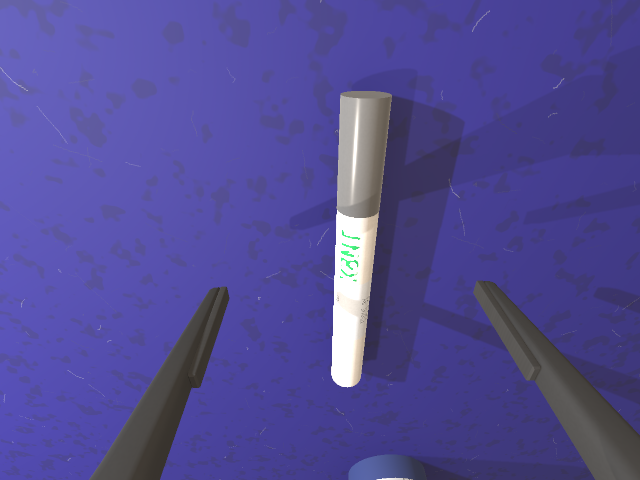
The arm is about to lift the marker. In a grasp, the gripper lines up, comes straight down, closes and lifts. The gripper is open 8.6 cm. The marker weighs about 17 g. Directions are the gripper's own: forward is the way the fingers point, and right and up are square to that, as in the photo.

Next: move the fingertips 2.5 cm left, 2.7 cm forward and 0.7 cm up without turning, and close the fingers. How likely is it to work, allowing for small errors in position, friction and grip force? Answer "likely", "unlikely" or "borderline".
likely

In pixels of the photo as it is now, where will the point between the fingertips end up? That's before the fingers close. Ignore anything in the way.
(285, 235)

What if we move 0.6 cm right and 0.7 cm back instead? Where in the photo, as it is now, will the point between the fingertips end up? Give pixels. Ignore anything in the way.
(372, 303)

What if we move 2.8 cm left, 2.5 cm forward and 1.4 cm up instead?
(275, 221)
